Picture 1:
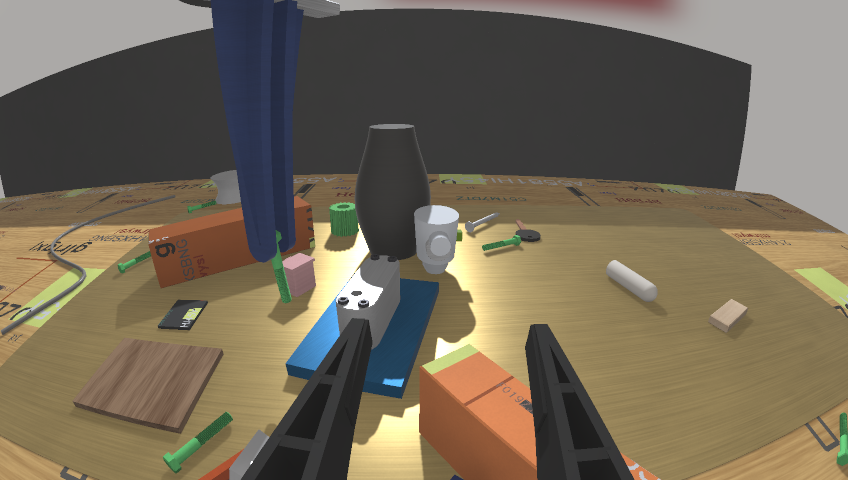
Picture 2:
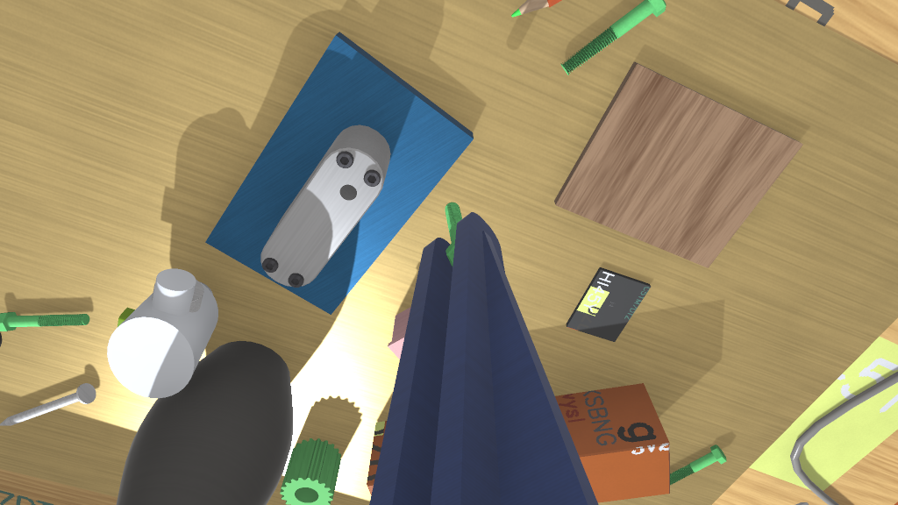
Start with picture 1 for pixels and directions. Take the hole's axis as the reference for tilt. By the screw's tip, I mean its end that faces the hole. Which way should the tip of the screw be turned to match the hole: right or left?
Left

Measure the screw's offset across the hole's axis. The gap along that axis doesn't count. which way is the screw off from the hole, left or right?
left

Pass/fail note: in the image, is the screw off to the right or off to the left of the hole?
Off to the left

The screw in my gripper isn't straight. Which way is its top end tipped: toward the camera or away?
Toward the camera.

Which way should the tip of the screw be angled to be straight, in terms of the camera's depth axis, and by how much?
Toward the camera, 5°
